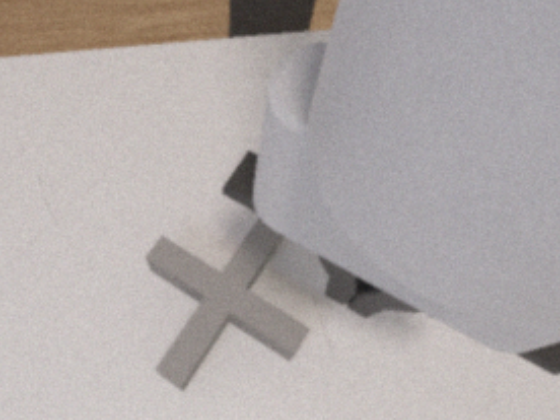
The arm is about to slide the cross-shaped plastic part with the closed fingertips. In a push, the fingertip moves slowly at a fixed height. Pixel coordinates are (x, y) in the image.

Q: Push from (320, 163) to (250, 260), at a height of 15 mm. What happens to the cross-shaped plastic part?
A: It slides along with almost no turn.
